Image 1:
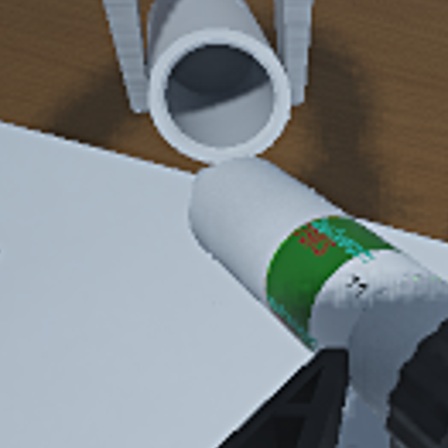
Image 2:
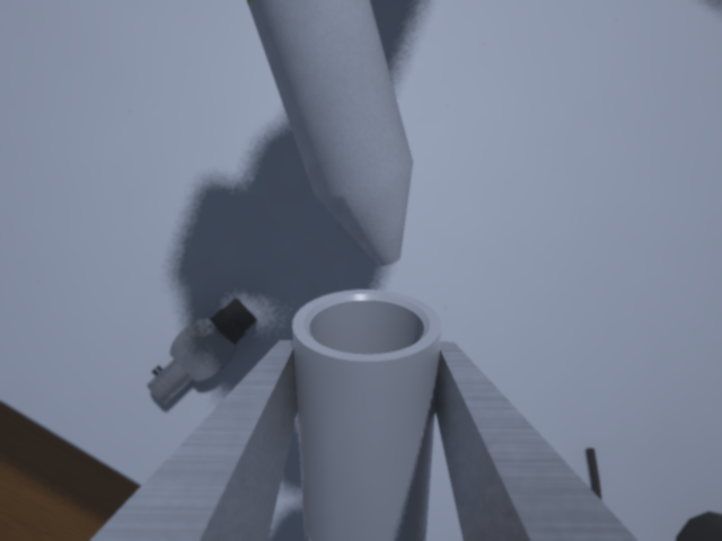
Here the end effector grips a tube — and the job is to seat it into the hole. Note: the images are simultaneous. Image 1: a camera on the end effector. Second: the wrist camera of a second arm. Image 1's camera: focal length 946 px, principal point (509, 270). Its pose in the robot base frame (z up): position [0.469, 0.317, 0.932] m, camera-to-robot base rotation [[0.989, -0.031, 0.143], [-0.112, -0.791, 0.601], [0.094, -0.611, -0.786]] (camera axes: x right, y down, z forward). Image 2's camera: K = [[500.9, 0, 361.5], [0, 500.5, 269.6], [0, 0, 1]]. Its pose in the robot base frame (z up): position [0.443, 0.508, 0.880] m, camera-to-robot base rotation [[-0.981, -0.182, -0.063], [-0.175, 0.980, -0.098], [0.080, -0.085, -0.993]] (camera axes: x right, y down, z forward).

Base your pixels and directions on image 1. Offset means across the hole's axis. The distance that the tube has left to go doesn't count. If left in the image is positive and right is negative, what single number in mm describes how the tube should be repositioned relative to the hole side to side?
-7.8 mm
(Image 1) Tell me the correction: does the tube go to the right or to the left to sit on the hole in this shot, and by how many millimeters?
To the right, 7.8 millimeters
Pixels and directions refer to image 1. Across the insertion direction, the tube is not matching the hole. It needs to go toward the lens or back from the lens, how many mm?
Toward the lens, 18.5 mm.
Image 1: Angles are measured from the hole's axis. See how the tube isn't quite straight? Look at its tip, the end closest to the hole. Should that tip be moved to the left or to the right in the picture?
Right
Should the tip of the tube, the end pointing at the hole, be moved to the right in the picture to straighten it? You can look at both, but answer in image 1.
Yes
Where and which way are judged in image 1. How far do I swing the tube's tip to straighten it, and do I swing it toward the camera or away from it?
3°, away from the camera
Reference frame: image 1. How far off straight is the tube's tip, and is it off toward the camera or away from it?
3°, toward the camera
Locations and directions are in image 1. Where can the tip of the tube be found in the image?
(206, 180)
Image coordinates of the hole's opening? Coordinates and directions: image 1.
(221, 98)
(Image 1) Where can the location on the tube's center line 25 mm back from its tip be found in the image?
(244, 210)
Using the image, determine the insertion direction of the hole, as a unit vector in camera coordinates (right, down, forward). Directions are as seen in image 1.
[-0.33, -0.40, 0.86]
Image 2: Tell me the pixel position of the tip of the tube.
(388, 260)
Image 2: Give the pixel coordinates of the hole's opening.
(366, 320)
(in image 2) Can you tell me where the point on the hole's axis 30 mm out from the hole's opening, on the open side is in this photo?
(367, 198)
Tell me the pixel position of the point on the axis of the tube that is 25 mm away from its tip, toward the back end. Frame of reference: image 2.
(361, 171)
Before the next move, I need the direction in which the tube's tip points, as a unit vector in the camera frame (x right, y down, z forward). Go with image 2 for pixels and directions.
[0.29, 0.89, 0.35]
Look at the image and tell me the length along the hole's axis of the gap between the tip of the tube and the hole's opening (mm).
8.0 mm
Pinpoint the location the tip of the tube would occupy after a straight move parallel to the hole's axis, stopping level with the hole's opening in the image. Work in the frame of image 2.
(388, 287)
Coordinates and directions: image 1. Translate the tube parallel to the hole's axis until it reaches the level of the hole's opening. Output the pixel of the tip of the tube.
(205, 170)
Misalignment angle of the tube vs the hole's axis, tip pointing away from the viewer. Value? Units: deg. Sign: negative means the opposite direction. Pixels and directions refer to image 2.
-1
